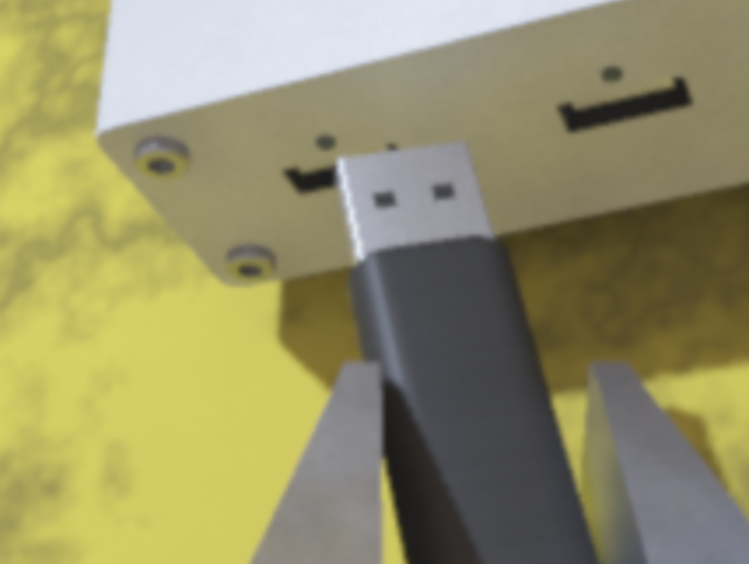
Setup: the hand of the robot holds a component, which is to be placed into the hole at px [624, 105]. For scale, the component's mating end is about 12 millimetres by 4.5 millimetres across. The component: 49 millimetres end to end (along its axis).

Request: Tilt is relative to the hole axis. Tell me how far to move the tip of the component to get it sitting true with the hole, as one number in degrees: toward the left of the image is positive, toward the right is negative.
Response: -10.4°
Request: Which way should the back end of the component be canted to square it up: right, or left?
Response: It should be canted left.
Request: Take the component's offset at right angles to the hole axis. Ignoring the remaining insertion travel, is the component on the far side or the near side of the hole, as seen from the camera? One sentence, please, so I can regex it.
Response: It is on the near side.
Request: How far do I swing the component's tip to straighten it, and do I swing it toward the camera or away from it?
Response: 3.2°, toward the camera
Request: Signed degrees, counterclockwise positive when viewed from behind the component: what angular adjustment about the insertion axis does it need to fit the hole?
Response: +21.3
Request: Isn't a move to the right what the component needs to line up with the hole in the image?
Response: Yes
